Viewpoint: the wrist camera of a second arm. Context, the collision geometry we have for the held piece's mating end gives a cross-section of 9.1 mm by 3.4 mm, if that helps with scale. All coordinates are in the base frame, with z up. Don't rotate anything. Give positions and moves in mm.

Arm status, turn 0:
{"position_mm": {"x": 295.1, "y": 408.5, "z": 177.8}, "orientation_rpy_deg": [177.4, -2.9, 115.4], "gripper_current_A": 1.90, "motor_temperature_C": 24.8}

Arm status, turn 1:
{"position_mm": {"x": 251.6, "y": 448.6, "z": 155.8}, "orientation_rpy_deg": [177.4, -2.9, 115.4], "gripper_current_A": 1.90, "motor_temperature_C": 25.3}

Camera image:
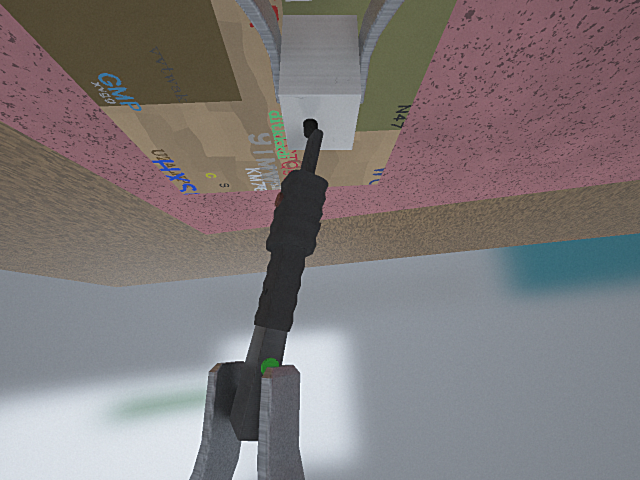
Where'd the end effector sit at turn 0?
{"x": 295.1, "y": 408.5, "z": 177.8}
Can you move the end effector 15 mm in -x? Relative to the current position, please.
{"x": -15.0, "y": 0.0, "z": 0.0}
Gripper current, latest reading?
1.90 A
